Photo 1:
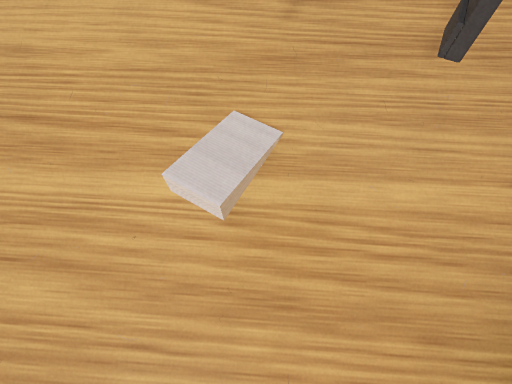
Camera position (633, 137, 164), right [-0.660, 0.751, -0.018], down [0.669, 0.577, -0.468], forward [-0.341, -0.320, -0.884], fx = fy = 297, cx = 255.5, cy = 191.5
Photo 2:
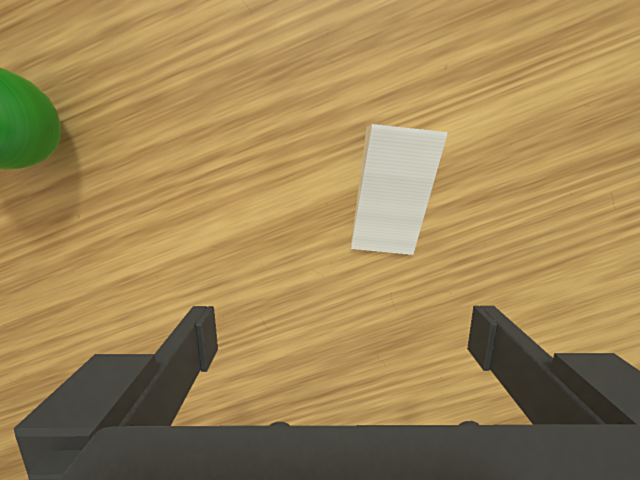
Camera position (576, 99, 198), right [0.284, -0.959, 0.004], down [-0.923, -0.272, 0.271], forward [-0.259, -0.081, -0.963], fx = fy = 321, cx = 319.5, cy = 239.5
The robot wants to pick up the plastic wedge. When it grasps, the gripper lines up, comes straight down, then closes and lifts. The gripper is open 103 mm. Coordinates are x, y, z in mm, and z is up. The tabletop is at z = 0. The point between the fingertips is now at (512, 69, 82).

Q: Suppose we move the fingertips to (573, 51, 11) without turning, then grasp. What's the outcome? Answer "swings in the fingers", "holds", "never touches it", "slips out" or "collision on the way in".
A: holds

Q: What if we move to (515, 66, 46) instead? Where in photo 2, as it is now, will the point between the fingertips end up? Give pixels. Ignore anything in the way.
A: (345, 286)

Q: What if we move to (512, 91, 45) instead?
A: (296, 278)
